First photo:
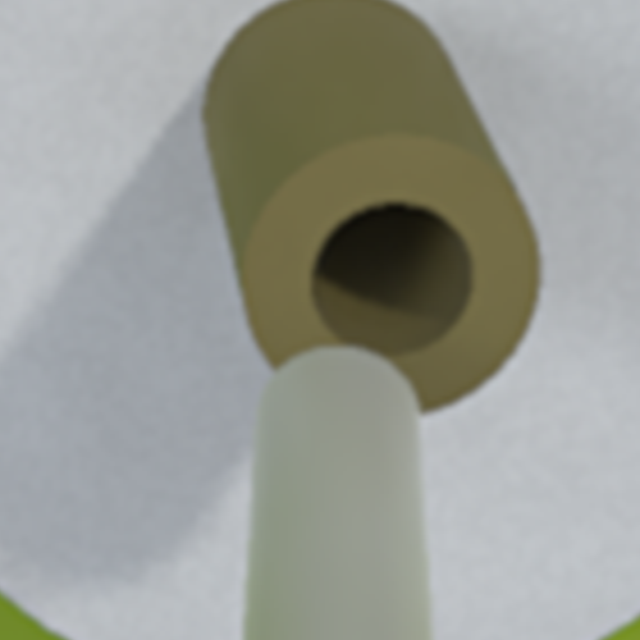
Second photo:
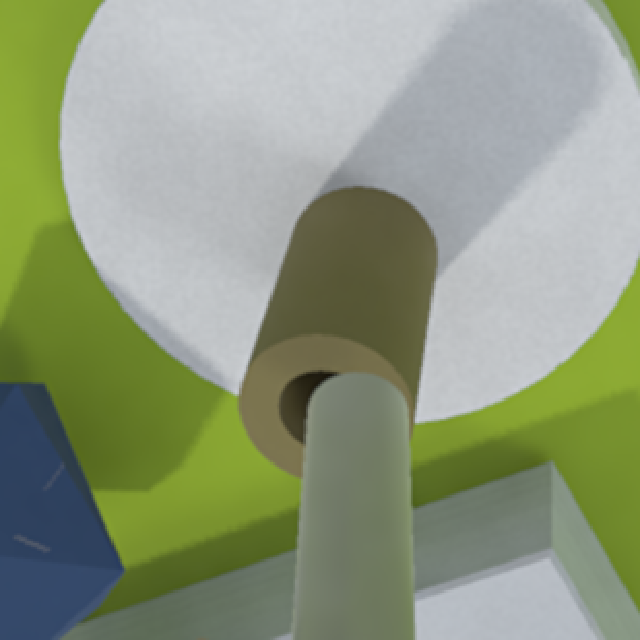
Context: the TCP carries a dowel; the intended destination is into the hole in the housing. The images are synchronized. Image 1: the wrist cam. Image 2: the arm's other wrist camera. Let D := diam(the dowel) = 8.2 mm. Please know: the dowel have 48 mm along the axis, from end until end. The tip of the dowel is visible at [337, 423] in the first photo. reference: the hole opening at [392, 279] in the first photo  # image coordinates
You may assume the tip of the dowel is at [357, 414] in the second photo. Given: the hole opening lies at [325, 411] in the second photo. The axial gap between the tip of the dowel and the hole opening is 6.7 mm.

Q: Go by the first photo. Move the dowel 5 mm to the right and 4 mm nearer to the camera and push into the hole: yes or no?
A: No. Tilt the dowel's back end 6.4° to the right, pivoting on its tip. Then make that move, and guide it straight in.
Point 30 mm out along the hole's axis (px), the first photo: [483, 531]
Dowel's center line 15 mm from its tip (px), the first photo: [337, 559]
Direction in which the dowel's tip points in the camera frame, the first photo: [0.00, -0.25, 0.97]
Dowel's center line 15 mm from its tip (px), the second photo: [355, 540]
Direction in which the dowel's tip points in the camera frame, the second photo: [0.04, -0.36, 0.93]
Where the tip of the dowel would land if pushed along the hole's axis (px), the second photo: [367, 367]
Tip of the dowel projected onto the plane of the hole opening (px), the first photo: [323, 371]
